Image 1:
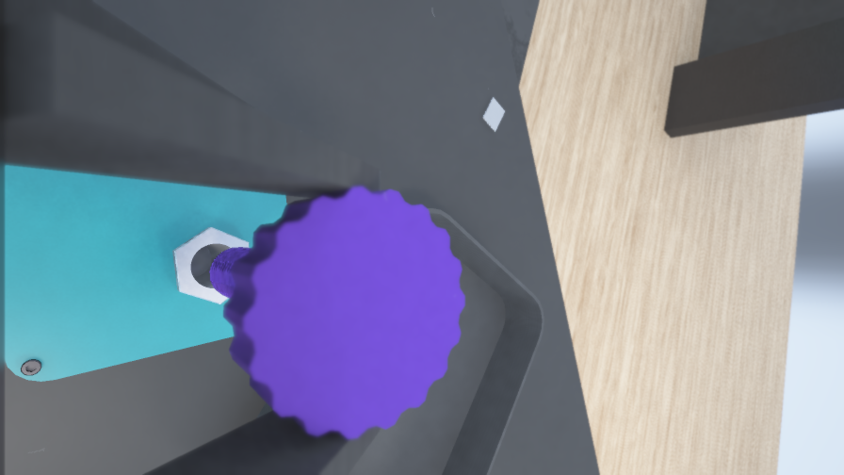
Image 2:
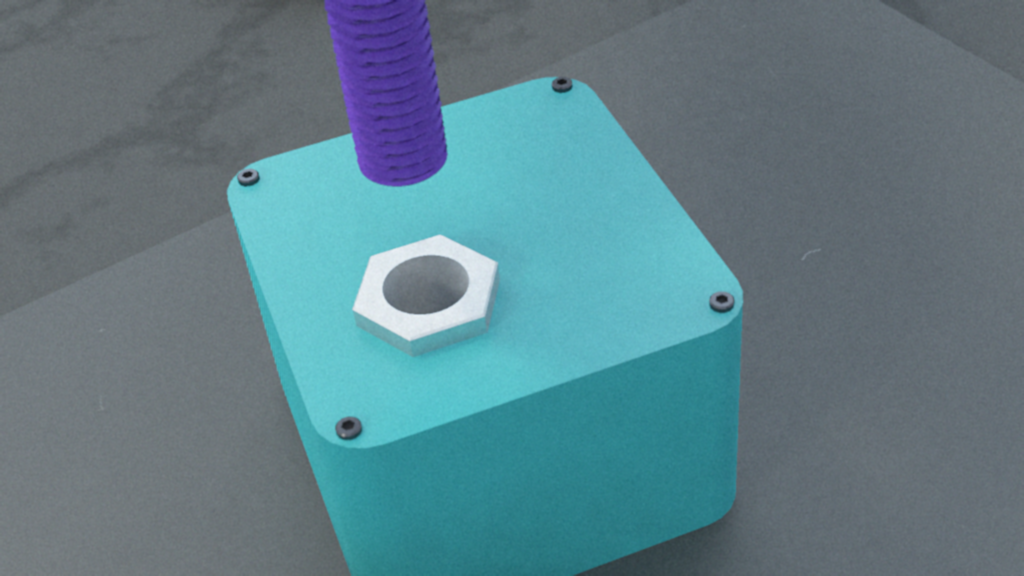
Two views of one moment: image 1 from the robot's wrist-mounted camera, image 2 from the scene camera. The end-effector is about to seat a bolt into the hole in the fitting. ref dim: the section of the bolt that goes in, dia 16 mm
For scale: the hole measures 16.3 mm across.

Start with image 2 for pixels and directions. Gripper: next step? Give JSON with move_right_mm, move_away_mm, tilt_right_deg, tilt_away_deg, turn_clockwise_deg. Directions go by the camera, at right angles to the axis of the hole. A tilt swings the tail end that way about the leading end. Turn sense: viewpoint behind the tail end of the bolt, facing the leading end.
{"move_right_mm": 0.1, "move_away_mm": 0.0, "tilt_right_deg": 0, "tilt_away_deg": 0, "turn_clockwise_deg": 0}
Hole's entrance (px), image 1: (216, 266)
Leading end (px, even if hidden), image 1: (237, 272)
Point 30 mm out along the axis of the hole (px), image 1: (237, 271)
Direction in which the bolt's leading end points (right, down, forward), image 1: [-0.62, 0.00, 0.79]
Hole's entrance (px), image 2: (425, 284)
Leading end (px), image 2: (403, 159)
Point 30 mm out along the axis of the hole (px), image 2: (403, 155)
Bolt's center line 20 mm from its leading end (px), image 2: (386, 61)
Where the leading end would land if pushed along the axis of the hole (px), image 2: (425, 284)
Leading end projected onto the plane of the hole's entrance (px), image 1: (216, 266)
